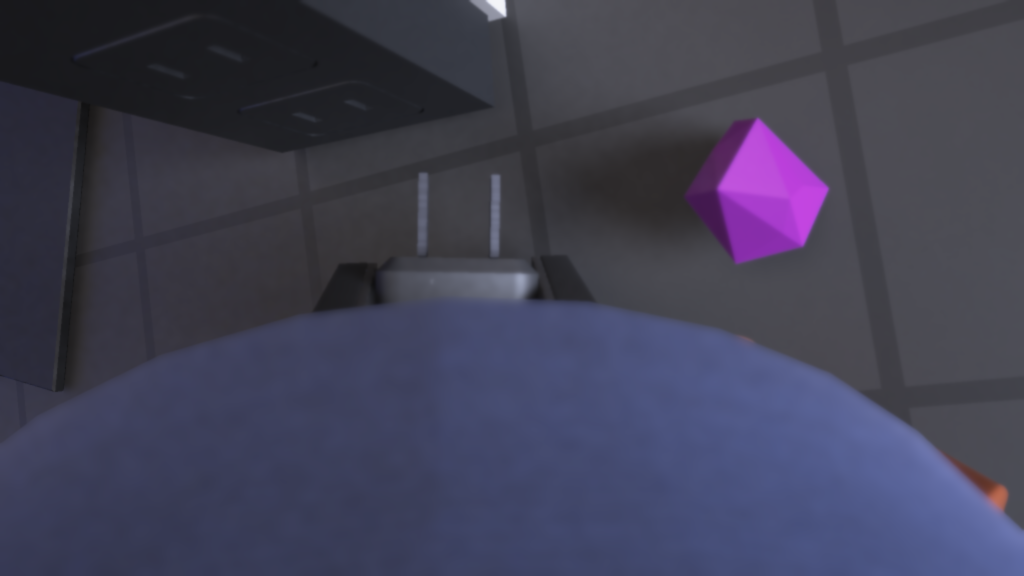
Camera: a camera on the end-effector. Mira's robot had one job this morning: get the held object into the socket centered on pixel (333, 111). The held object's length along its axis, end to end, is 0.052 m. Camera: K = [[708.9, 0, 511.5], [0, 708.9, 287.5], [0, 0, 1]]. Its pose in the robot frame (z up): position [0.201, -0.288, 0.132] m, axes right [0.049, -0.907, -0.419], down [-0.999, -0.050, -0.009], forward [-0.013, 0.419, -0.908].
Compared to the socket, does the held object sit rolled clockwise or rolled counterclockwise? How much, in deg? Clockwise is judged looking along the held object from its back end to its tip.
29 degrees clockwise
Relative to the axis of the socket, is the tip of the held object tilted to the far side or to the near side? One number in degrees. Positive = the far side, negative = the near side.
-5
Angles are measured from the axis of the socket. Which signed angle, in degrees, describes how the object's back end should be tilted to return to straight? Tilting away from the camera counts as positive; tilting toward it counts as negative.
-5°
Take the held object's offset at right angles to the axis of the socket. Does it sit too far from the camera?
No.
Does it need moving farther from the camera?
Yes.
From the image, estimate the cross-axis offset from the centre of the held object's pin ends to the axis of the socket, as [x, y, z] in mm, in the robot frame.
[-3.7, 27.1, -0.4]
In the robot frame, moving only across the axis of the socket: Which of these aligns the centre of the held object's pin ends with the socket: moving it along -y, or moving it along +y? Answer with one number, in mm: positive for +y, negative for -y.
27.1
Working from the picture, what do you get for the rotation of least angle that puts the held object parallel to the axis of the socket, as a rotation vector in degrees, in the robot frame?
[0, 2, 7]
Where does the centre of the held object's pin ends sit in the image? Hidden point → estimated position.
(459, 174)
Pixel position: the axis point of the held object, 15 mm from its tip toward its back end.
(458, 257)
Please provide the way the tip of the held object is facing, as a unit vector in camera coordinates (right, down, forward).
[0.02, -1.00, -0.03]
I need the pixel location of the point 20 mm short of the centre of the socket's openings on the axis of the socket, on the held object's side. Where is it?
(339, 212)
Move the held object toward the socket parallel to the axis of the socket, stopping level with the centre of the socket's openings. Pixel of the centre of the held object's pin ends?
(453, 81)
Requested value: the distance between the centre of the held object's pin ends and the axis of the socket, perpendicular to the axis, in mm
27.4
